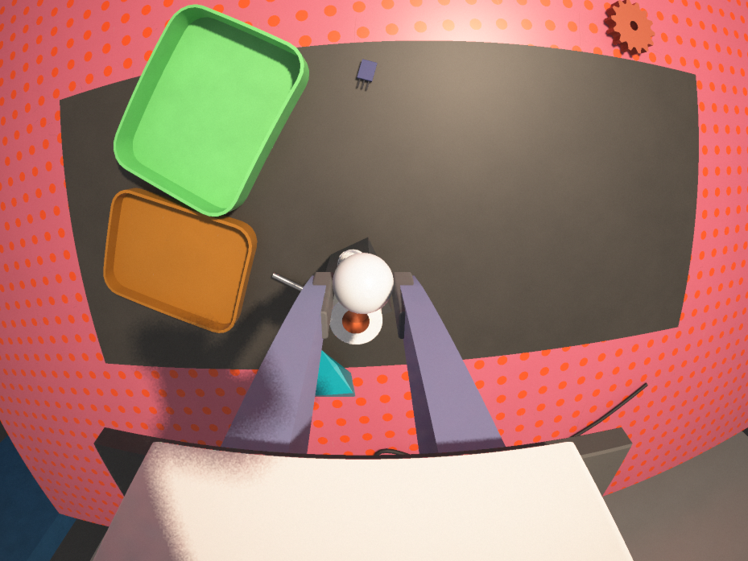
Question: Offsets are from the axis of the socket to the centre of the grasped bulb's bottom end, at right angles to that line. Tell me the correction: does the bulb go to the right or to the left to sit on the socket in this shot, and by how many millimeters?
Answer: To the right, 4 millimeters

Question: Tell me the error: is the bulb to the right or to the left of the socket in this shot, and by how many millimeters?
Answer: To the left, 4 millimeters

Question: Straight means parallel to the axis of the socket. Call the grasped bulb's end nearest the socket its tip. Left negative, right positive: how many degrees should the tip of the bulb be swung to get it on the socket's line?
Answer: 10°

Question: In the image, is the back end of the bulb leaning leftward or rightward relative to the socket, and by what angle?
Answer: Rightward, 10°

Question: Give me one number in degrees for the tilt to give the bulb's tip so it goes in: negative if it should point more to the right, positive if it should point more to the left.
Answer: -10°

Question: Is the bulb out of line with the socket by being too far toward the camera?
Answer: Yes

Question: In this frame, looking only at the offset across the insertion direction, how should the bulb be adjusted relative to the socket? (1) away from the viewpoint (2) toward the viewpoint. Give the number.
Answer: 1

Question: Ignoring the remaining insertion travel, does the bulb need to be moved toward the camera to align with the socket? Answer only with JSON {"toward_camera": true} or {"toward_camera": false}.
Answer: {"toward_camera": false}
